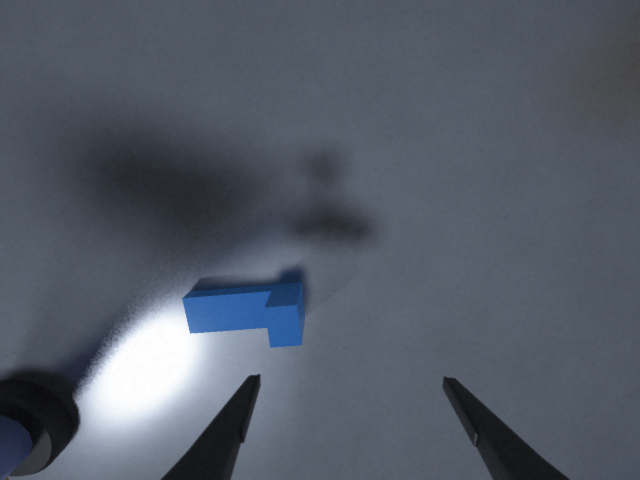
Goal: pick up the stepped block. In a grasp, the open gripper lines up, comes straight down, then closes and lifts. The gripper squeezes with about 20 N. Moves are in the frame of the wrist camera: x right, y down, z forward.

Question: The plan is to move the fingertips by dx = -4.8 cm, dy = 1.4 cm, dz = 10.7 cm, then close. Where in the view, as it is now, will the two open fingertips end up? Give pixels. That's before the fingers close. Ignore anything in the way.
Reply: [227, 333] and [326, 334]

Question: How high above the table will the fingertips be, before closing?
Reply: 1.9 cm

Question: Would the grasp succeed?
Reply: No.
